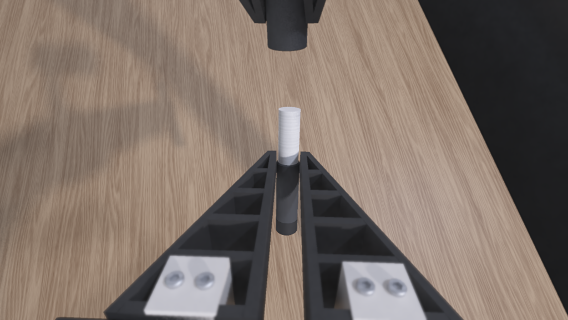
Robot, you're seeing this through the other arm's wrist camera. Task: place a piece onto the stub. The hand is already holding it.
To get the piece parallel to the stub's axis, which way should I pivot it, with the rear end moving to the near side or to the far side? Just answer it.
far side
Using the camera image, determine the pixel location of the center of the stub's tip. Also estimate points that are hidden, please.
(289, 109)
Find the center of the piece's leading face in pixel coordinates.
(287, 46)
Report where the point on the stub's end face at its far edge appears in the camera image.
(289, 106)
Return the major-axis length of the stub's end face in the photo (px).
22 px
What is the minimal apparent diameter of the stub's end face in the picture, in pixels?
5 px
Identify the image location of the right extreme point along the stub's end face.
(300, 109)
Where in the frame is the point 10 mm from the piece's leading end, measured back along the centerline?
(287, 20)
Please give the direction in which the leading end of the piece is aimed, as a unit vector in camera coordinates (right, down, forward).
[0.01, 0.82, 0.58]
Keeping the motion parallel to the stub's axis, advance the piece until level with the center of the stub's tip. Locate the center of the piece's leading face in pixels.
(285, 115)
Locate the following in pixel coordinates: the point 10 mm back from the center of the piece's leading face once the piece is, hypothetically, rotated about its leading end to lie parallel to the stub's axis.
(287, 20)
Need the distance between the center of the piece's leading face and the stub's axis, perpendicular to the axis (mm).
13.3 mm
